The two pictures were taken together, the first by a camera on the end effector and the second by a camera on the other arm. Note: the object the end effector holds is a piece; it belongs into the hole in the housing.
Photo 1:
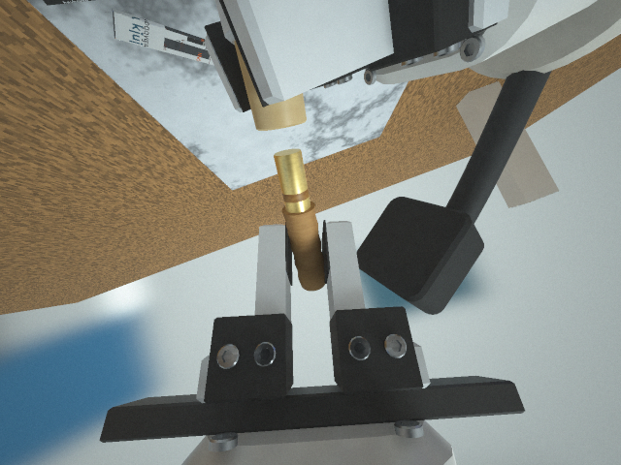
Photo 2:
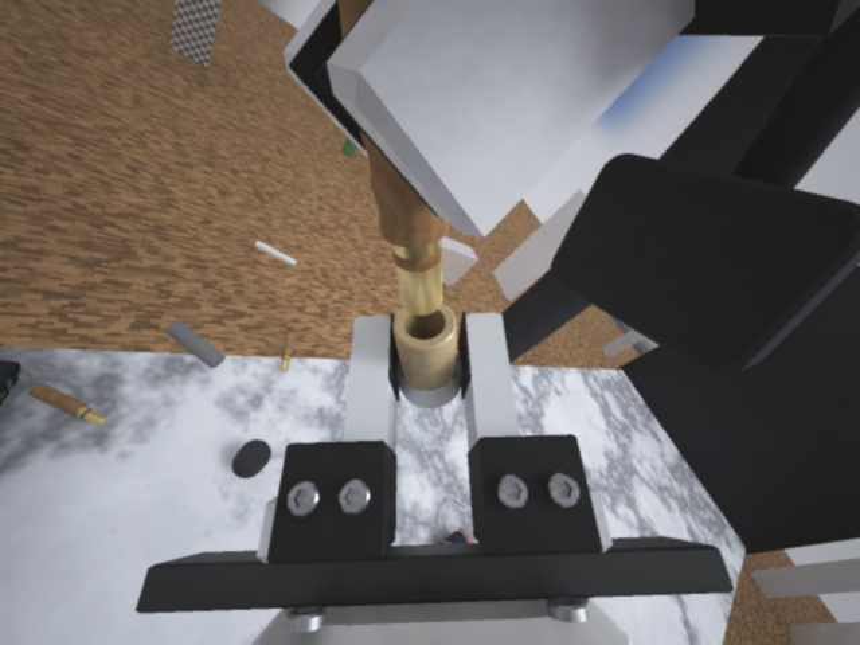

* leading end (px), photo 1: (287, 152)
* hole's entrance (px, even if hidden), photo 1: (281, 125)
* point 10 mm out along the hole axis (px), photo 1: (290, 166)
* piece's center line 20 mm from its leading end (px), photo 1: (301, 220)
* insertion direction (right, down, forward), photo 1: [-0.15, -0.85, -0.51]
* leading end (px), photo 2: (422, 300)
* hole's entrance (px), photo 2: (424, 322)
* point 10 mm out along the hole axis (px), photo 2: (420, 285)
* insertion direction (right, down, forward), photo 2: [0.05, 0.62, 0.78]
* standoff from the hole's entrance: 6.2 mm
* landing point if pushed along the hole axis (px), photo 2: (424, 322)
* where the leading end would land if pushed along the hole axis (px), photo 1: (281, 125)
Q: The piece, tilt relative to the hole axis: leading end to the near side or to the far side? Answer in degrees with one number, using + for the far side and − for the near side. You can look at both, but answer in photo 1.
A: 0
